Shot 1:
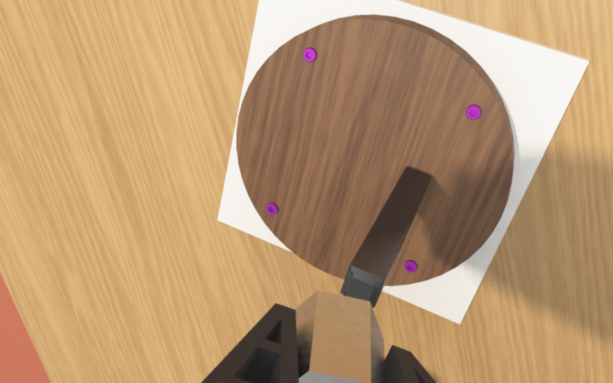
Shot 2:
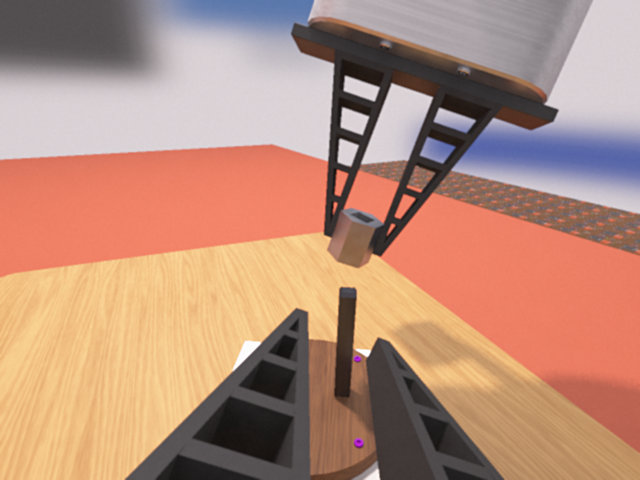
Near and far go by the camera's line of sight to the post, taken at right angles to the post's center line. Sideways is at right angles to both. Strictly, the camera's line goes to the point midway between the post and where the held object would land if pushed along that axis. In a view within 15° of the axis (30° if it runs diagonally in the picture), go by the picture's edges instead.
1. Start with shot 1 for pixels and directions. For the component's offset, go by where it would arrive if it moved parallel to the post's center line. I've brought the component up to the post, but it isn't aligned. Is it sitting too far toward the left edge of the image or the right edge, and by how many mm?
The left edge, 1.4 mm
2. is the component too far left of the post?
yes
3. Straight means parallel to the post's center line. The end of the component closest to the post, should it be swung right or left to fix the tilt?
It should be swung right.
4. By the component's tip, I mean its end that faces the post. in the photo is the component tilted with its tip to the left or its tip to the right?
left
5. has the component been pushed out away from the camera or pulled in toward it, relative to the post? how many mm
pulled in toward the camera, 1.4 mm
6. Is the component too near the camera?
Yes
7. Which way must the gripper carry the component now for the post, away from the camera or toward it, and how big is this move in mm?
Away from the camera, 1.4 mm.
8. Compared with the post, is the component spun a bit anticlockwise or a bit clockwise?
clockwise
